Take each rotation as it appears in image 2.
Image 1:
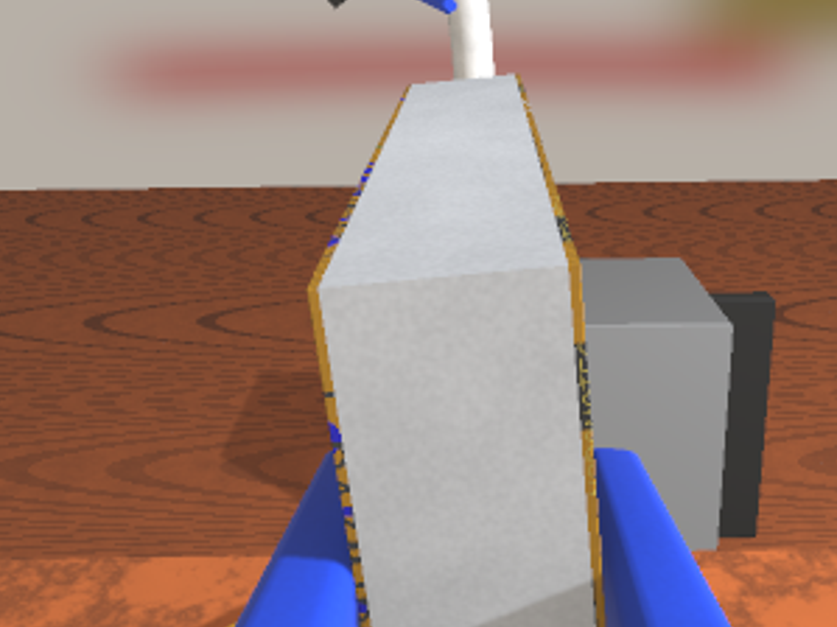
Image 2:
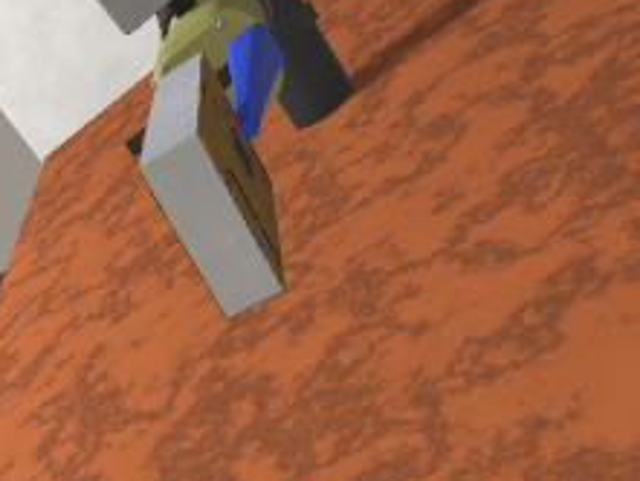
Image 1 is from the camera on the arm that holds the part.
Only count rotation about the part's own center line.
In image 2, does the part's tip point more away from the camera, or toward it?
Toward

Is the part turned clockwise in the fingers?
Yes

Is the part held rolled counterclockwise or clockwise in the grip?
Clockwise
